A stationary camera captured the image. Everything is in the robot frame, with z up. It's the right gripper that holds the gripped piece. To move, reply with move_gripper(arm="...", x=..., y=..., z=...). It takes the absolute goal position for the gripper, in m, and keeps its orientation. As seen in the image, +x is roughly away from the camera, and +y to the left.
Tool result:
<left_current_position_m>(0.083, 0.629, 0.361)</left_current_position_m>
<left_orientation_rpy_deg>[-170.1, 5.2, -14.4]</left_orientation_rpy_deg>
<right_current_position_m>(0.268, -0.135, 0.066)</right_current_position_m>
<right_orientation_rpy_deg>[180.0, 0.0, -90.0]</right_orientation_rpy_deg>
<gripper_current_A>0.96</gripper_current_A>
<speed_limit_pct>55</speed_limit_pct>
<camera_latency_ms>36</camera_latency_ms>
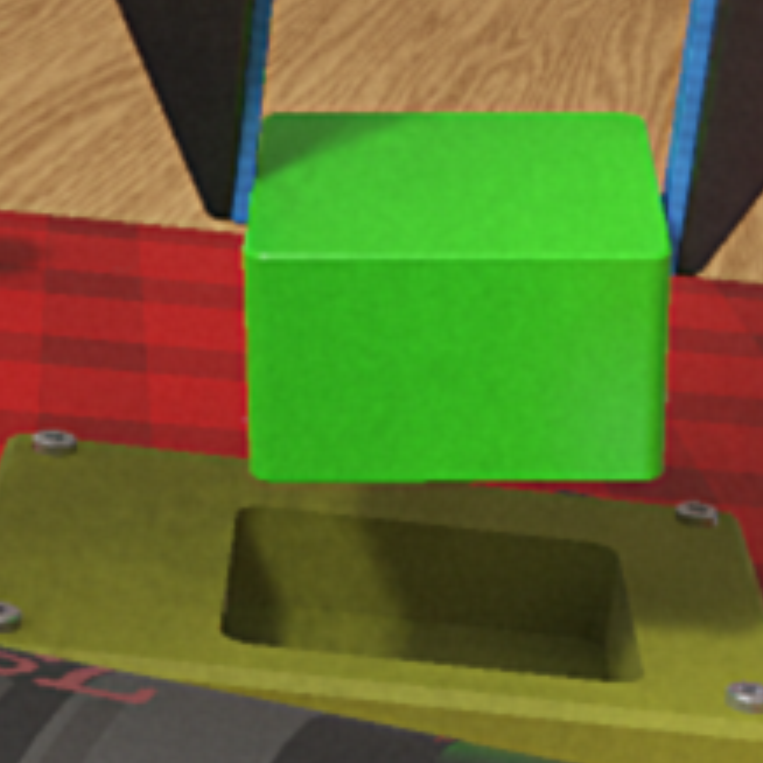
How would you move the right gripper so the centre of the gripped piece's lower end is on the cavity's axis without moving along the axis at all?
move_gripper(arm="right", x=0.269, y=-0.135, z=0.066)
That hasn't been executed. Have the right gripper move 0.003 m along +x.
move_gripper(arm="right", x=0.271, y=-0.135, z=0.066)
